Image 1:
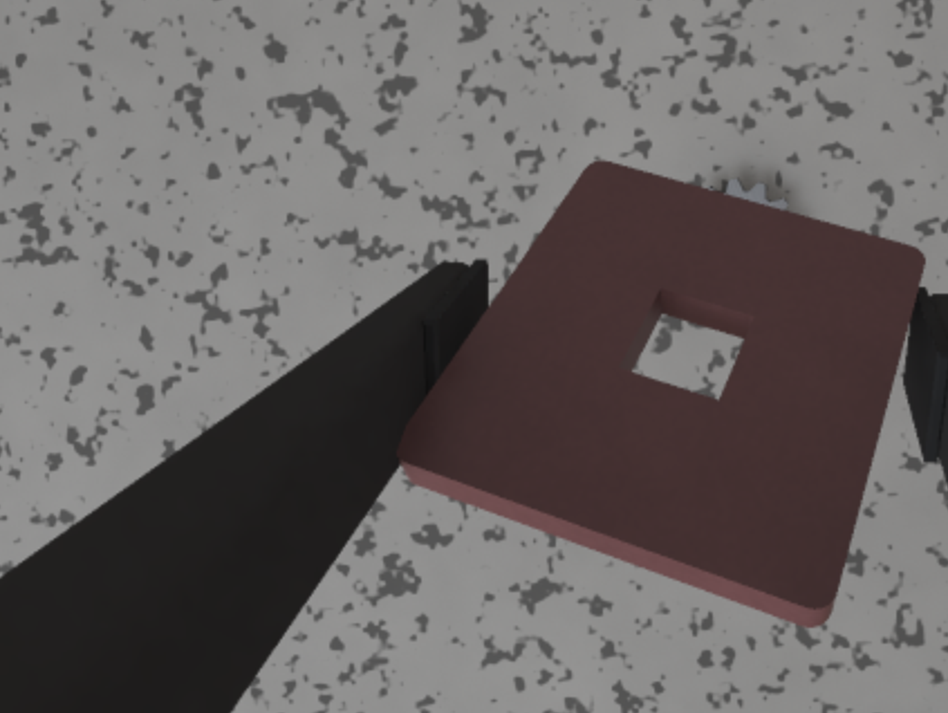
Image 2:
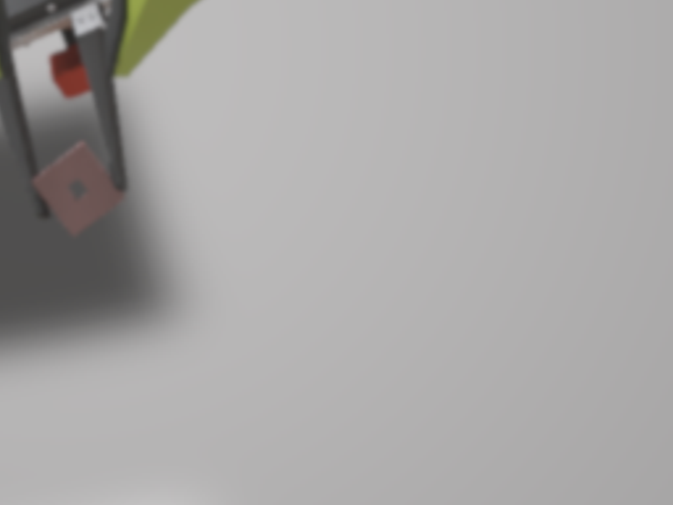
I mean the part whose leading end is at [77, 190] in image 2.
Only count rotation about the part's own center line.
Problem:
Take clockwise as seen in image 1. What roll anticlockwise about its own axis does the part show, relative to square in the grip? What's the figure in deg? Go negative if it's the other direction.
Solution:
-16
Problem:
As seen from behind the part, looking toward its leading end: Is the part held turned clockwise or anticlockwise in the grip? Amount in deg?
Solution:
Clockwise, 16 degrees
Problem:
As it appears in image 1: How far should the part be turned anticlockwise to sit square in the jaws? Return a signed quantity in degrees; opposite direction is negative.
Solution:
+16
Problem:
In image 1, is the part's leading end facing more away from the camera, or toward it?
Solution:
Away
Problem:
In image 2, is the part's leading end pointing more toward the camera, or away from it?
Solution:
Toward
